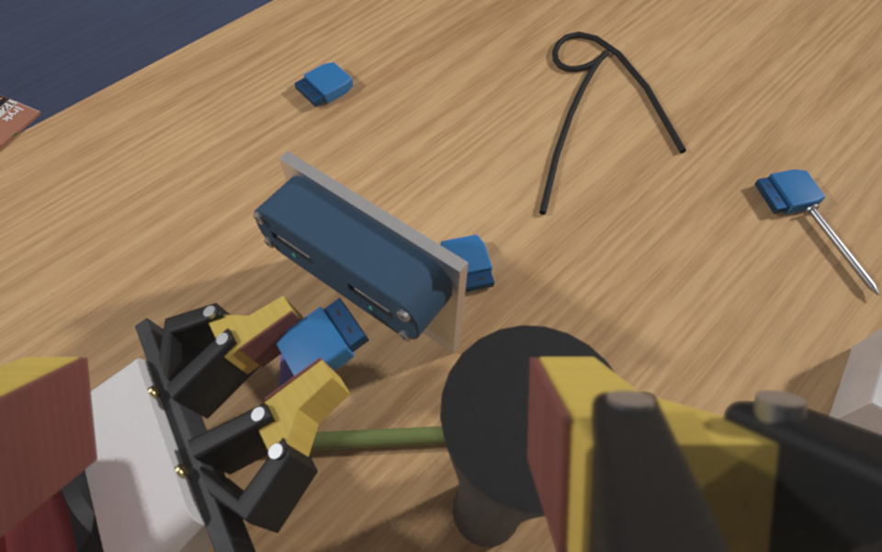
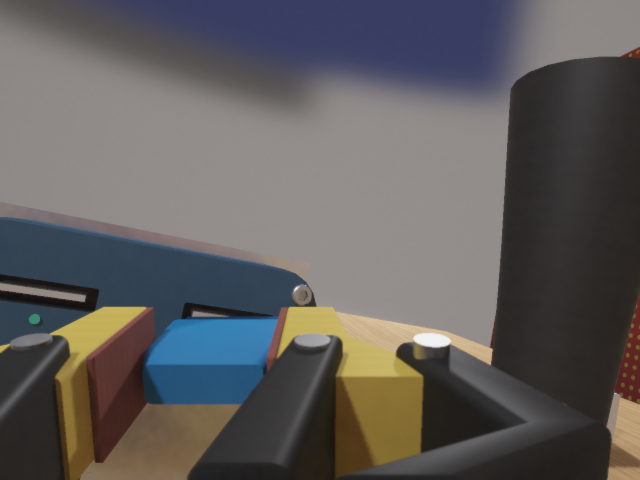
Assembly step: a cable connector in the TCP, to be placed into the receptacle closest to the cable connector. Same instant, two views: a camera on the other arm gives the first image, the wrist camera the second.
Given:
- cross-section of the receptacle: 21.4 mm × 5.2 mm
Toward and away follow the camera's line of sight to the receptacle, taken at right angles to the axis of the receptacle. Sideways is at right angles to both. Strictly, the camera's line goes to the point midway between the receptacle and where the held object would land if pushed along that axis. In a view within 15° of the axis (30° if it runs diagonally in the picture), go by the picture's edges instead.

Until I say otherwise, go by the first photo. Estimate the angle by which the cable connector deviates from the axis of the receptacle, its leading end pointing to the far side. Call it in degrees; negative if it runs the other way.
-19
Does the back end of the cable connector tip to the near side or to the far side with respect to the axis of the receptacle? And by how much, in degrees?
Far side, 19°
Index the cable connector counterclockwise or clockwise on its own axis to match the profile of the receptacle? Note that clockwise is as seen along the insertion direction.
Clockwise
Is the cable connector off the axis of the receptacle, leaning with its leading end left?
No
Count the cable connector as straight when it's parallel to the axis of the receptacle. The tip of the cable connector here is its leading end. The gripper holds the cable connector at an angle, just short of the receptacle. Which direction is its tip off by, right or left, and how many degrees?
Right, 12 degrees
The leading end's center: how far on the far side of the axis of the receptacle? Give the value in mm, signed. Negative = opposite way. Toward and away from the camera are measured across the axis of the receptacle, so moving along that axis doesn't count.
-0.2
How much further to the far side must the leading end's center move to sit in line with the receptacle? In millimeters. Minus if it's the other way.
0.2
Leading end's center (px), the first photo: (354, 318)
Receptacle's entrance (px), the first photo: (370, 301)
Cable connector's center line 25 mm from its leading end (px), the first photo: (297, 360)
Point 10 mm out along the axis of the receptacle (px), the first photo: (352, 320)
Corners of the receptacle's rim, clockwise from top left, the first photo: (347, 282), (392, 313), (393, 319), (348, 289)
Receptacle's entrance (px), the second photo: (228, 319)
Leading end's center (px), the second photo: (235, 325)
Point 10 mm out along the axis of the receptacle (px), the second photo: (236, 327)
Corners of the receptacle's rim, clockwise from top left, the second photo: (184, 302), (274, 315), (269, 336), (179, 324)
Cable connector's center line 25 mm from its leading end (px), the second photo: (207, 376)
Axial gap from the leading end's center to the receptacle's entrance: 8.9 mm
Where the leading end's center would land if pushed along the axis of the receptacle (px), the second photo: (229, 318)
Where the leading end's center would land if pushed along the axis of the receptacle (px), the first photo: (370, 300)
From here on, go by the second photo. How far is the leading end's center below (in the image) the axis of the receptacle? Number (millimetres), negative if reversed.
-0.2
